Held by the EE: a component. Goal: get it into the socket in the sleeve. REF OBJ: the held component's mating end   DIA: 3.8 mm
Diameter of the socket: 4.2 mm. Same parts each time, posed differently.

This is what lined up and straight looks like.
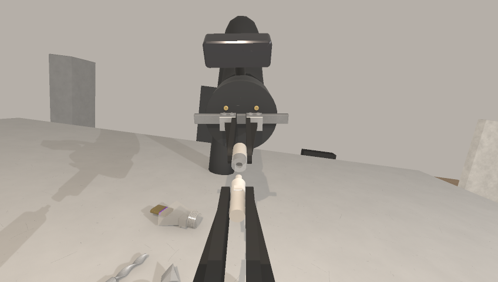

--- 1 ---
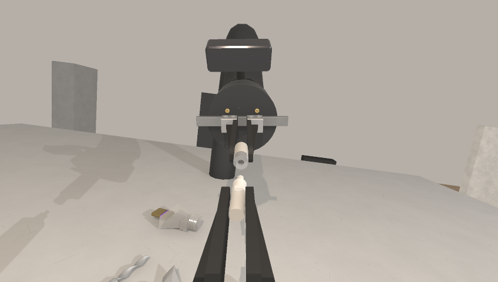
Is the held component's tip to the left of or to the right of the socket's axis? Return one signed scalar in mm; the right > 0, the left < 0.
0.0

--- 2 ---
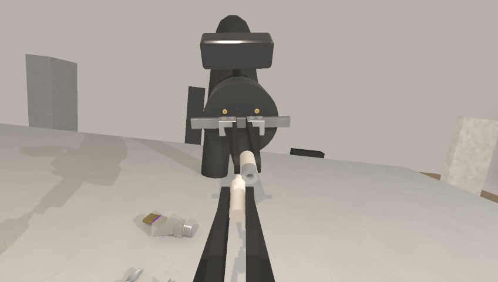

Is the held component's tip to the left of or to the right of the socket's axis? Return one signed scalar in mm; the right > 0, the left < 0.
-6.4

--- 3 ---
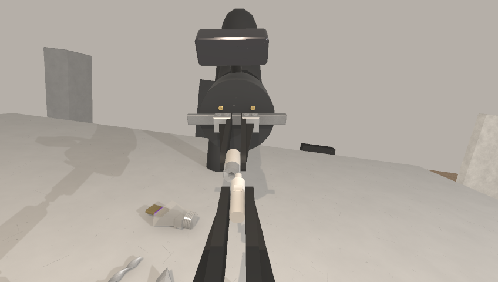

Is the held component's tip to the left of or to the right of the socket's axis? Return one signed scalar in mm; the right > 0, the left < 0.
+4.0

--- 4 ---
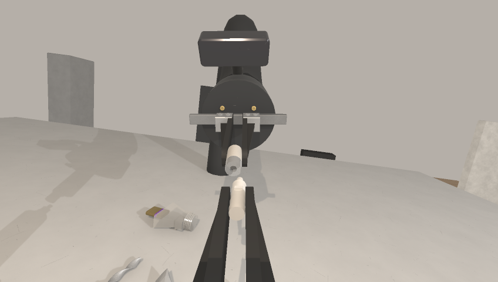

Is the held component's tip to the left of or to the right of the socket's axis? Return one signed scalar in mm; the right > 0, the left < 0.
+4.2

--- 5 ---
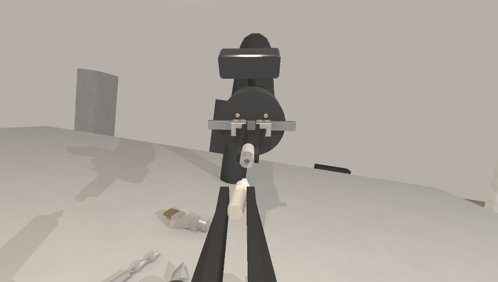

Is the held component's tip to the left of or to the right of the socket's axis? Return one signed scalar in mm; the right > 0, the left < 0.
0.0

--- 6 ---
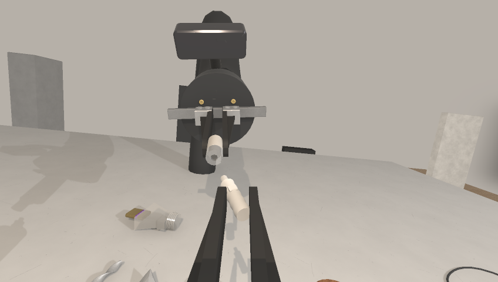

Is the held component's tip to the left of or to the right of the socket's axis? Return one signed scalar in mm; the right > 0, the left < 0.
+5.8

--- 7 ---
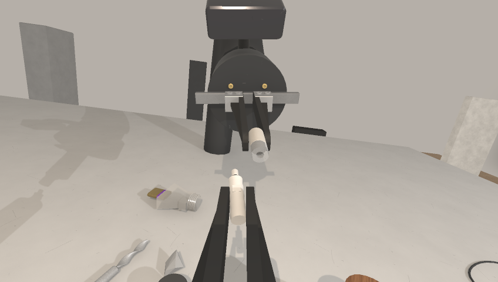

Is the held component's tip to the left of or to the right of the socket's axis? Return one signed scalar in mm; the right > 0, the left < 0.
-14.8
